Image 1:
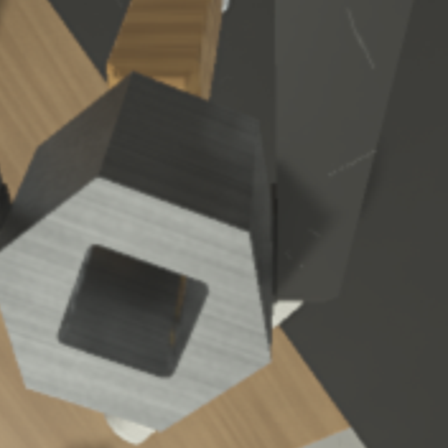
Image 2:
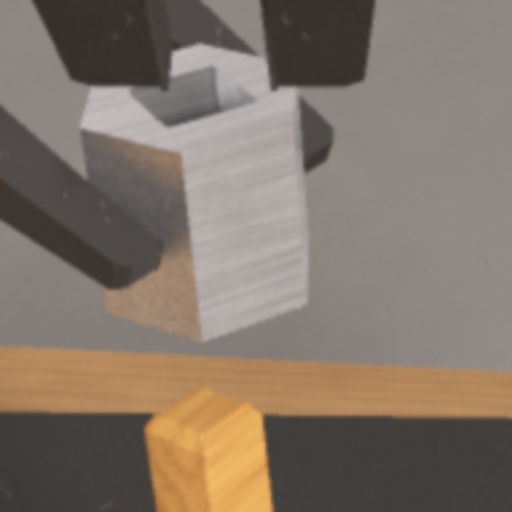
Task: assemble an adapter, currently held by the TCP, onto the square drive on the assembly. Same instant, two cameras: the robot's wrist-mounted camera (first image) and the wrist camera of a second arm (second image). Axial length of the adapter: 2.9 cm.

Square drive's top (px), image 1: (154, 108)
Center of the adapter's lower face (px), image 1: (159, 191)
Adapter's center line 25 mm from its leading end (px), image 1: (136, 295)
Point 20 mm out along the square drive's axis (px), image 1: (139, 166)
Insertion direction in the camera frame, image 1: [0.00, -0.56, 0.83]
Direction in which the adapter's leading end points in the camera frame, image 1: [0.01, -0.59, 0.81]
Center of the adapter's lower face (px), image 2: (210, 279)
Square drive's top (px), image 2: (201, 409)
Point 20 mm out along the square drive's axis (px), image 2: (186, 293)
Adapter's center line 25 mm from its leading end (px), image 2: (194, 120)
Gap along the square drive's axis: 21.8 mm
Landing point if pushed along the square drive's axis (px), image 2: (226, 406)
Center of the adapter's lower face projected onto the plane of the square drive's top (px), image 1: (173, 126)
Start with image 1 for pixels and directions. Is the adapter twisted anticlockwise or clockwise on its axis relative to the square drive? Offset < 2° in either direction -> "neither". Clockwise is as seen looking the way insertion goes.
Clockwise
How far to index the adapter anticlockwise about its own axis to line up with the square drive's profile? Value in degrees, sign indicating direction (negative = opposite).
+22
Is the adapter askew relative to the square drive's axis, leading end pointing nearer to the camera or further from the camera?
Nearer
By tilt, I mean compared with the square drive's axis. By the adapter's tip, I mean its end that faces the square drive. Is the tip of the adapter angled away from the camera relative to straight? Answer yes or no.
no
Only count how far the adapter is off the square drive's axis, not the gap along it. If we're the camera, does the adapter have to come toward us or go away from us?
toward us
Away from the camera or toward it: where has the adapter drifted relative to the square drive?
Away from it
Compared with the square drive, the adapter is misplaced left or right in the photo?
Right
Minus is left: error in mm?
3.1 mm
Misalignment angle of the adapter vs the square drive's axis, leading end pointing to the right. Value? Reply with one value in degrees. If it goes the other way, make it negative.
0
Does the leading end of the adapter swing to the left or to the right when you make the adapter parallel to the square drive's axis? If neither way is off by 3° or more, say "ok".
ok
